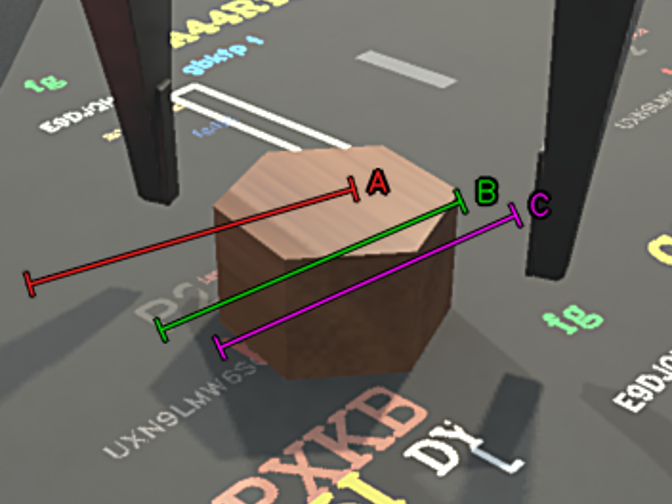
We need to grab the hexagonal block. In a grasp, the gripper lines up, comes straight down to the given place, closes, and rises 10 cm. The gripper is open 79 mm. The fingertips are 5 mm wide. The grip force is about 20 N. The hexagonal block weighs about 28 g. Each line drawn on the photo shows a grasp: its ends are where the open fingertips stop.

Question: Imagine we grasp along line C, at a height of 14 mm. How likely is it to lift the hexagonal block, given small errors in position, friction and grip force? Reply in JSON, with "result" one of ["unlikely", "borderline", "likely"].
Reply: {"result": "likely"}
